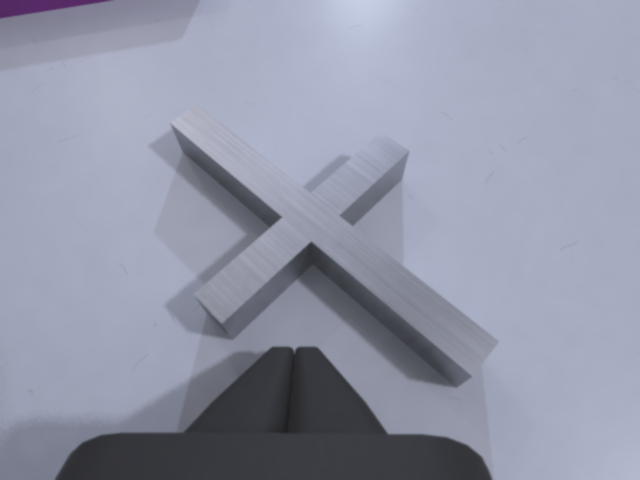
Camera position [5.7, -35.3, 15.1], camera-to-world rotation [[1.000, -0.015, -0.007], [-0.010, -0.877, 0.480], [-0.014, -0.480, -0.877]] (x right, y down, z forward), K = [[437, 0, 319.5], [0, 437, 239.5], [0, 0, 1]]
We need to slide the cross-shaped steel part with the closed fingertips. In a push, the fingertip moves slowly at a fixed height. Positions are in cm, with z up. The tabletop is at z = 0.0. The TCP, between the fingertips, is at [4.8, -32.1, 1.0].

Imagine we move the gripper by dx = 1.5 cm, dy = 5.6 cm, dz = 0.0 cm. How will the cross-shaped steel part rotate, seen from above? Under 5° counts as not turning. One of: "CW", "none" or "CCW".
CCW

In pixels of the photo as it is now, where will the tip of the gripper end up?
[336, 215]
